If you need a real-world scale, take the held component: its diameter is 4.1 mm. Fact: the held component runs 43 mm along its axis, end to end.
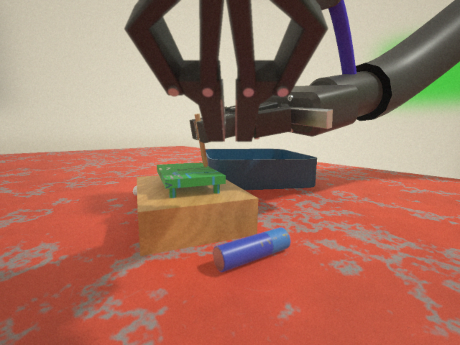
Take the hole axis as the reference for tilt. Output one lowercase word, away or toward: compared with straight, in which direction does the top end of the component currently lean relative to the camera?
toward

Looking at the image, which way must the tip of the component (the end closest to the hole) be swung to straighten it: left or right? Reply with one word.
left

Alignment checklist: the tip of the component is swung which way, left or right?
right

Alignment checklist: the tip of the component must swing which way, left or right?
left
